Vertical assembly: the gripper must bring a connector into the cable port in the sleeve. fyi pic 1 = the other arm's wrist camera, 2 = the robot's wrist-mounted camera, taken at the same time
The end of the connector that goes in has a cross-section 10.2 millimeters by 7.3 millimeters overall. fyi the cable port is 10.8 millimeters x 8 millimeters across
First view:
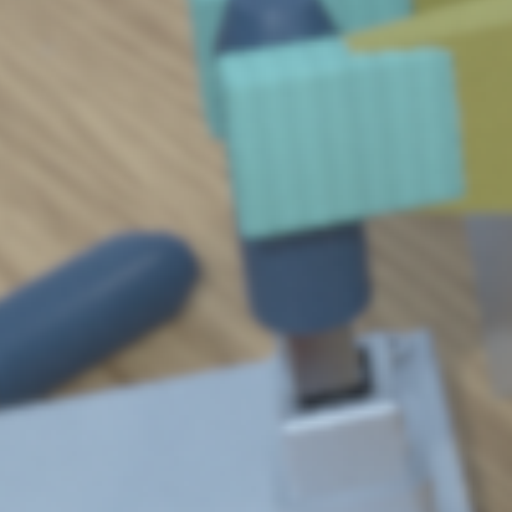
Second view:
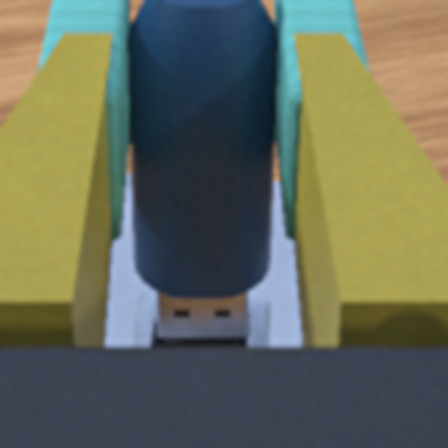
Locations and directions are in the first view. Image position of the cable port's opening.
(334, 377)

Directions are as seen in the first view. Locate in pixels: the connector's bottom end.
(318, 368)

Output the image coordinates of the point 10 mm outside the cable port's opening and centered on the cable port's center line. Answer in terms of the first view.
(319, 296)

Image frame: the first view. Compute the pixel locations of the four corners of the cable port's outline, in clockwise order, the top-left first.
(292, 358), (367, 344), (377, 396), (299, 412)

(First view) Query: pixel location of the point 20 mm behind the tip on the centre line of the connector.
(297, 201)

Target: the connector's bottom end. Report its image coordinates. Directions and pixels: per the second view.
(202, 313)

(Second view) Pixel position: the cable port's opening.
(200, 332)

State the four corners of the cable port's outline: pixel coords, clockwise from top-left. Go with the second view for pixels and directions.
(157, 304), (250, 309), (246, 362), (148, 356)

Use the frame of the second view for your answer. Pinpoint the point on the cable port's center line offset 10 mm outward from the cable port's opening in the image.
(199, 262)

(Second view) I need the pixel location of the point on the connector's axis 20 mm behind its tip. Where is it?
(202, 174)

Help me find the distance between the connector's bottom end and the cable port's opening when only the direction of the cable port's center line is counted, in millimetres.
1

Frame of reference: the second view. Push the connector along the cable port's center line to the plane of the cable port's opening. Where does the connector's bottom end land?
(202, 323)

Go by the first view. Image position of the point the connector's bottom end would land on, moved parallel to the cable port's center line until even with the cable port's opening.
(320, 379)

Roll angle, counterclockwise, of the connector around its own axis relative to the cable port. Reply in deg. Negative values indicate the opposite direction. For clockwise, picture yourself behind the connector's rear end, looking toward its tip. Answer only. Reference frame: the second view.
5.3

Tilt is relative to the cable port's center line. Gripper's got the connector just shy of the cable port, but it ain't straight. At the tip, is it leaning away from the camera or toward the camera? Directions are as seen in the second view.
Away

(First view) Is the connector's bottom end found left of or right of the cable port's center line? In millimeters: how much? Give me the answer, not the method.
1 mm left

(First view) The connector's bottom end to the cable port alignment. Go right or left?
right
